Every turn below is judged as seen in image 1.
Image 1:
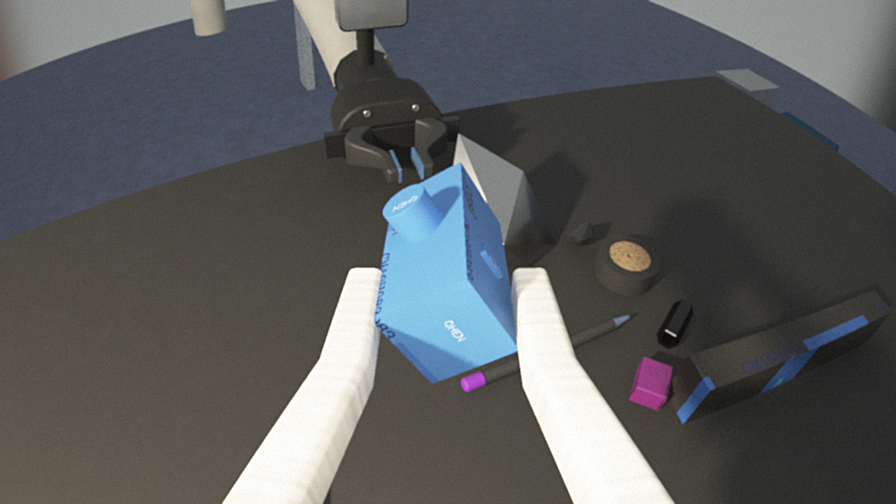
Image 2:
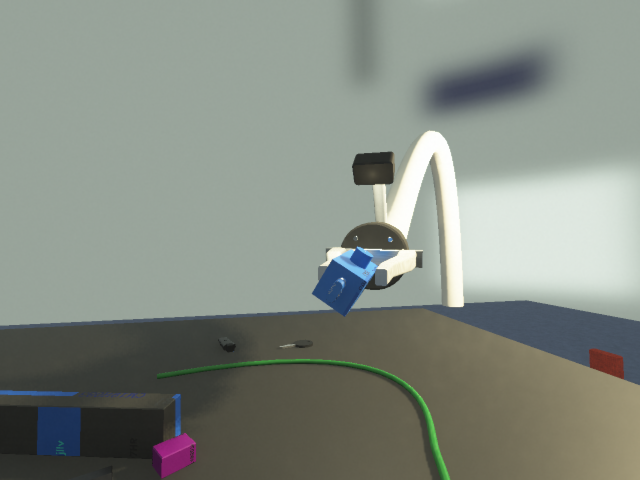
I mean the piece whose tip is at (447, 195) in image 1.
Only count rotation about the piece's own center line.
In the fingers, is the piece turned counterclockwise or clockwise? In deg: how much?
Counterclockwise, 31°
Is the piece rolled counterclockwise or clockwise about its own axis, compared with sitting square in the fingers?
Counterclockwise
